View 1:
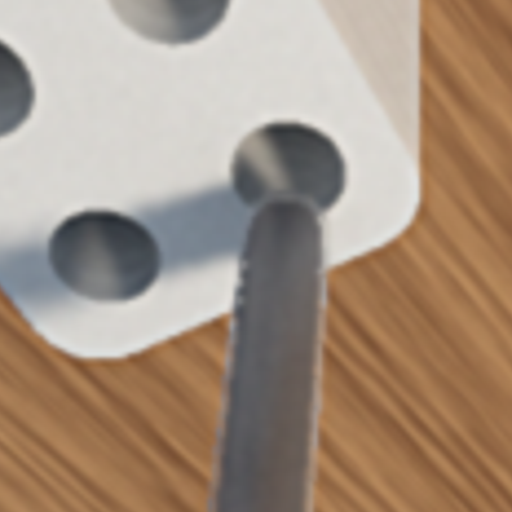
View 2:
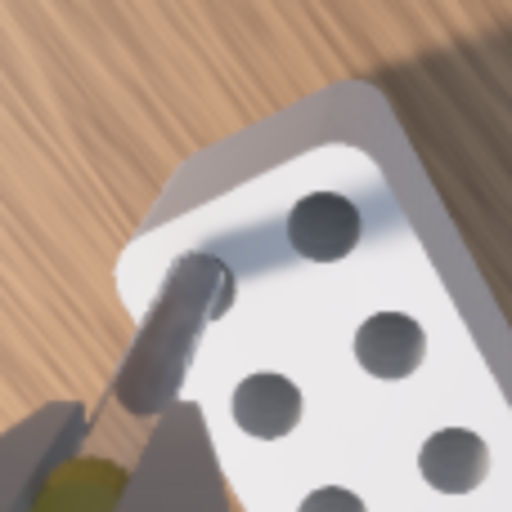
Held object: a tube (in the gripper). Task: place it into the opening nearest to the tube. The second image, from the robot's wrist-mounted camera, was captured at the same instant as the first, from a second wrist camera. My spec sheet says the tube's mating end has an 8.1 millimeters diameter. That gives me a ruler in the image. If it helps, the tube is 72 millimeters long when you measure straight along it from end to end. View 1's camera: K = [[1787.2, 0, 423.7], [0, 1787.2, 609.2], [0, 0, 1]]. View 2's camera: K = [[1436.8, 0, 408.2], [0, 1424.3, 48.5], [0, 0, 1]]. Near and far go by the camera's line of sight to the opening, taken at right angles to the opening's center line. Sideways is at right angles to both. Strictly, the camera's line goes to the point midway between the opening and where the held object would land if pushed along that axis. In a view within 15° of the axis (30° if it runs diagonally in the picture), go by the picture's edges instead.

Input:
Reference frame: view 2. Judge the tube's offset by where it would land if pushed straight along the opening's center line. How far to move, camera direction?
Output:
3.1 mm away from the camera.
